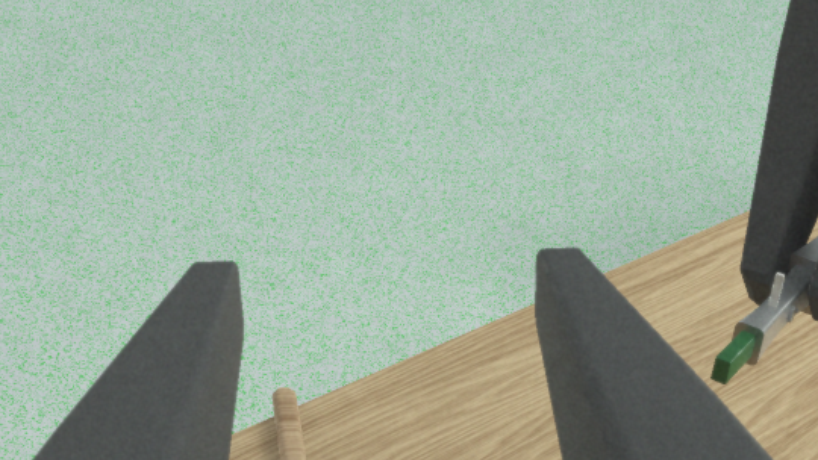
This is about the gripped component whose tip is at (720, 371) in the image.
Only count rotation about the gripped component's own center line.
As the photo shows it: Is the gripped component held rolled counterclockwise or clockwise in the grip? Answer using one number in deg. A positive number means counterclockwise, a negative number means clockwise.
-6.5
